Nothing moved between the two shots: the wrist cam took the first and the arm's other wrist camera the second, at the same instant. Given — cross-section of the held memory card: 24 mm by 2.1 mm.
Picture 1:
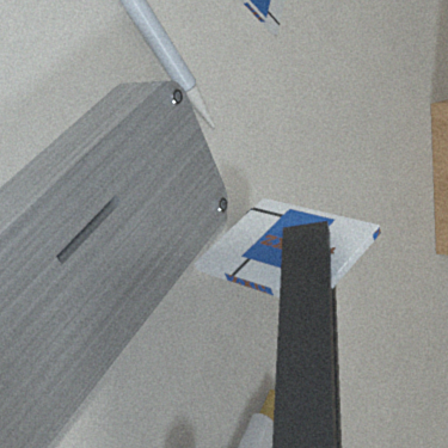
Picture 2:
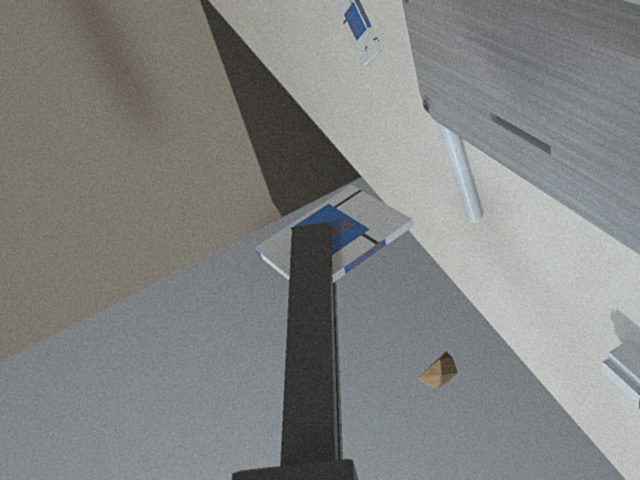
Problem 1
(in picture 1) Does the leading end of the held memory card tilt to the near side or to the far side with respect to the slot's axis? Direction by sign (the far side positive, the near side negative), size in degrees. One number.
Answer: +8
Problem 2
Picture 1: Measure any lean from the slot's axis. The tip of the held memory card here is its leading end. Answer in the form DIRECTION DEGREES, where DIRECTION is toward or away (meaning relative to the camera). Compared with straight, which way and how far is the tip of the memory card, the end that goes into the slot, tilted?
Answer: away 8
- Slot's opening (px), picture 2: (518, 132)
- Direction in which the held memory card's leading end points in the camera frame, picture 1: [-0.78, -0.21, 0.59]
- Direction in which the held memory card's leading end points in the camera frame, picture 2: [0.78, -0.52, 0.34]
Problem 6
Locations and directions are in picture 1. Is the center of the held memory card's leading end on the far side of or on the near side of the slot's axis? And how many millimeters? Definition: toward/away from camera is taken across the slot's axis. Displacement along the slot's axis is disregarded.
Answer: 0 mm
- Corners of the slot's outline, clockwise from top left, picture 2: (489, 111), (550, 146), (551, 155), (490, 120)
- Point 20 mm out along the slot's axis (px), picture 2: (455, 165)
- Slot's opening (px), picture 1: (90, 228)
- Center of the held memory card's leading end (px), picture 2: (381, 203)
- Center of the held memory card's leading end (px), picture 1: (231, 232)
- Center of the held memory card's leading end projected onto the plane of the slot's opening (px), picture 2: (517, 132)
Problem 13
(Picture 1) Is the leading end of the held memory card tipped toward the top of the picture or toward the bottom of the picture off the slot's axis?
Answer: Up
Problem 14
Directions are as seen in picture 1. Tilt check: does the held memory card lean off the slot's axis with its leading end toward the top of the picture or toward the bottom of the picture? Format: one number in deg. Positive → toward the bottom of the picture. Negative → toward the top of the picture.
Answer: -9
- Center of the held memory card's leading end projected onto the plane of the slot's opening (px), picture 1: (91, 224)
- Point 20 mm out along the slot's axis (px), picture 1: (152, 232)
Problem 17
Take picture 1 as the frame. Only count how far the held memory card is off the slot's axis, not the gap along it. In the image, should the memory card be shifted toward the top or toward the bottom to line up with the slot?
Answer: Toward the bottom
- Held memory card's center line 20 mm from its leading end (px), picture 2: (320, 245)
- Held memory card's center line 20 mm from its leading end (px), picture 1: (301, 252)
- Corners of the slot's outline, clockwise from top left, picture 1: (116, 193), (121, 202), (61, 265), (56, 256)
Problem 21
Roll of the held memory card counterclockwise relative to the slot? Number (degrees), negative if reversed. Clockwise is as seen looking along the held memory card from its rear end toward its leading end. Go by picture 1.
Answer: 0
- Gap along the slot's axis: 42 mm
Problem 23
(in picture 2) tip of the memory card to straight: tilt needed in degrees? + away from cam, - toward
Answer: -10°
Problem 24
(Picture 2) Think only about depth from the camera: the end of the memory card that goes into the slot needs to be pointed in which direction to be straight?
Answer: Toward the camera
